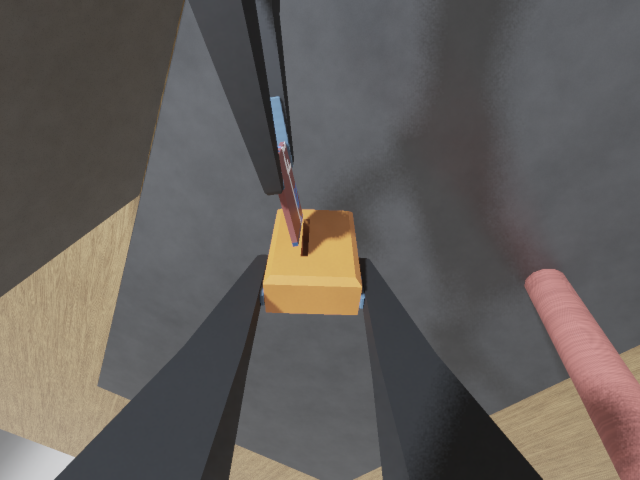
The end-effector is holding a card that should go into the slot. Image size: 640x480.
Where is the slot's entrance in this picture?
x=305, y=236

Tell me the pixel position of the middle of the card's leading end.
x=298, y=230

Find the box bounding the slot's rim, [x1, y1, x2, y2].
[300, 218, 309, 256]

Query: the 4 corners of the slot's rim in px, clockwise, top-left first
x=303, y=218, x=309, y=219, x=307, y=256, x=300, y=256

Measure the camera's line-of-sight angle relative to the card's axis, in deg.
62.3°

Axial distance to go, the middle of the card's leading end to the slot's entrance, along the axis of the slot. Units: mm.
5.0 mm

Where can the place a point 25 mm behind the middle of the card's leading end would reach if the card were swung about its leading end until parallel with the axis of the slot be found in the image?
x=298, y=172

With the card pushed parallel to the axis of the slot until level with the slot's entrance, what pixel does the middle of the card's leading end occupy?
x=298, y=240

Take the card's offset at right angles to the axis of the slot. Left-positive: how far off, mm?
2.8 mm

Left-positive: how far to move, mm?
-2.8 mm

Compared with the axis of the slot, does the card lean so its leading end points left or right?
Right

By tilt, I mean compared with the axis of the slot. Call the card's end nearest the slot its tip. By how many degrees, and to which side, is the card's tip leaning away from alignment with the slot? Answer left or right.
12.7 degrees, right

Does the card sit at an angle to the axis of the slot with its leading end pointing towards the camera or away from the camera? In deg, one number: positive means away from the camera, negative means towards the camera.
-8.5

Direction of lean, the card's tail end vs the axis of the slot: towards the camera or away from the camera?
Away

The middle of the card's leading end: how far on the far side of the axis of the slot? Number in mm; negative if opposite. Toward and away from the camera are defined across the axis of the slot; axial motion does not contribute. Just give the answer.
-2.6

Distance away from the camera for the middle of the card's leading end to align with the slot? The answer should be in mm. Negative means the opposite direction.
+2.6
